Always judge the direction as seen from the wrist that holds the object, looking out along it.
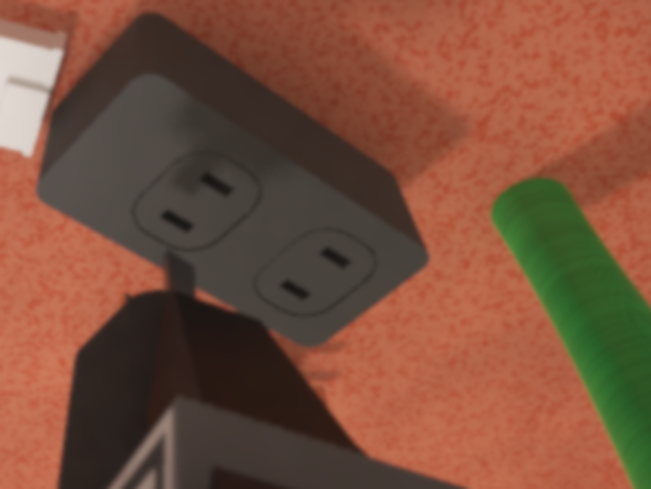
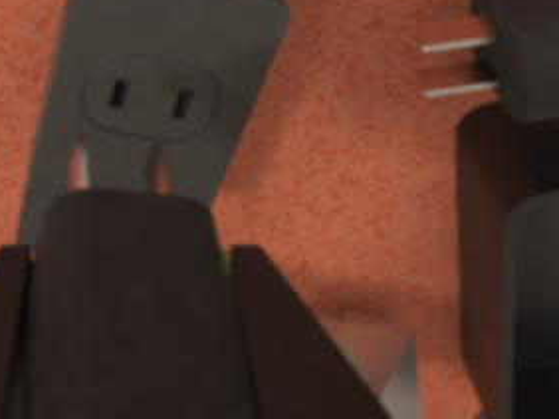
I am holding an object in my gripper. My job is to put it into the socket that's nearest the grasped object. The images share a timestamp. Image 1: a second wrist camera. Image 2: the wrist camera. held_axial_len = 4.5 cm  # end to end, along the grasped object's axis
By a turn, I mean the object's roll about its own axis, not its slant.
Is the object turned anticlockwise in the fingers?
No

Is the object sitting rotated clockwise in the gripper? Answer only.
Yes
